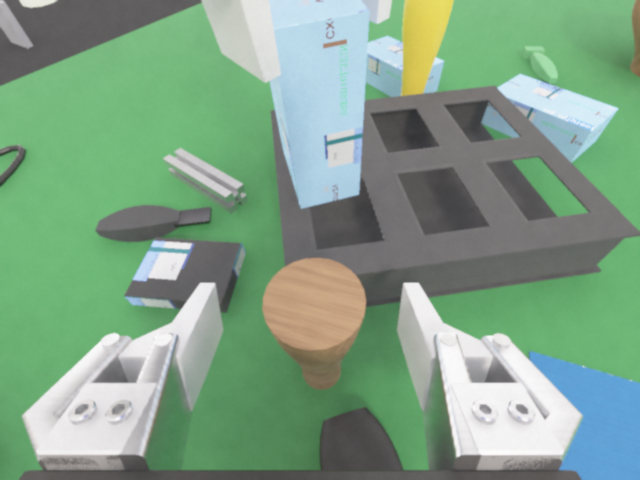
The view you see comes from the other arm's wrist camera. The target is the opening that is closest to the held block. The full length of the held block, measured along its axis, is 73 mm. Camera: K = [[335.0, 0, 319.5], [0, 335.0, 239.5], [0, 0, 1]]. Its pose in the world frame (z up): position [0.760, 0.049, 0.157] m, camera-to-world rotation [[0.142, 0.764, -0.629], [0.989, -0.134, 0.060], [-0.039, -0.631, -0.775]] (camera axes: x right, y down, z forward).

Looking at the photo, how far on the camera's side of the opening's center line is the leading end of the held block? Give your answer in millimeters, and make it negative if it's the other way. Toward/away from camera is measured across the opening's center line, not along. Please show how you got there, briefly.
Tip at [318, 170], opening at [342, 209]
Gap along the axis ≈ 23.4 mm
Pushed straight in, it lands at [320, 205]
Its miss has a component of 4.2 px away from the camera
Scale that way ≈ 1.37 px/mm
Offset = 4.2 / 1.37 = 3.1 mm
Answer: -3.1

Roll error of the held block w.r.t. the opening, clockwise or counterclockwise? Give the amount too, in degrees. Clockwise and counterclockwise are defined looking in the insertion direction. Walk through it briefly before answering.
Across its tip, its midline runs from [291, 176] to [345, 164]
Matched to the opening, that would run from [290, 174] to [346, 166]
So it's rolled about 6° counterclockwise
Answer: counterclockwise, 6°

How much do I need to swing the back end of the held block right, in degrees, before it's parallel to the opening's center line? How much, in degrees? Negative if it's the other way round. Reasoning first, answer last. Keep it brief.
Tip at [318, 170]
50 mm back along its center line: [309, 66]
If it were straight, that would be at [312, 58]
The difference has a component of 2.9 px left
At about 2.85 px/mm, that's 2.9 / 2.85 = 1.0 mm
Its back end leans asin(1.0 / 50) = 1° that way, so its tip points right
Answer: 1

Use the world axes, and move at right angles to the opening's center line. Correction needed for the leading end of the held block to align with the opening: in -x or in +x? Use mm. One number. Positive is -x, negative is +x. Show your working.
Move right ≈ 11.2 mm, along [0.15, 0.99, 0.00]
Move away from the camera ≈ -3.0 mm, along [-0.99, 0.15, 0.00]
x: 11.2 × 0.15 + -3.0 × -0.99 = 4.6 mm
Answer: -4.6

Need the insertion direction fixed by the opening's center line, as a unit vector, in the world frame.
[0.00, 0.00, -1.00]

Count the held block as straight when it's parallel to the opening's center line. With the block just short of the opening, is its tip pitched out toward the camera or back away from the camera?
Back away from the camera

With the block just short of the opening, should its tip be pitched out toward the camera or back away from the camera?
Out toward the camera

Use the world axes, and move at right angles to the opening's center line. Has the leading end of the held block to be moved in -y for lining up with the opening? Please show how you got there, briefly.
Move right ≈ 11.2 mm, along [0.15, 0.99, 0.00]
Move away from the camera ≈ -3.0 mm, along [-0.99, 0.15, 0.00]
y: 11.2 × 0.99 + -3.0 × 0.15 = 10.6 mm
Answer: no

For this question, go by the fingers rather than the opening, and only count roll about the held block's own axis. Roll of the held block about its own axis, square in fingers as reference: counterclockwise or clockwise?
clockwise

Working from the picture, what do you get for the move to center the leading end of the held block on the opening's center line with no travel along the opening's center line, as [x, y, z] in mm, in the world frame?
[4.7, 10.7, 0.0]

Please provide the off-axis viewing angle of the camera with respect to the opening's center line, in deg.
44°

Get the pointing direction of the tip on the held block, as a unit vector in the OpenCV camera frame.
[0.06, 0.55, 0.83]

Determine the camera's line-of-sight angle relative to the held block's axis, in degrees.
45°

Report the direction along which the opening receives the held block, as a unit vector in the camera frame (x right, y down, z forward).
[0.04, 0.63, 0.78]
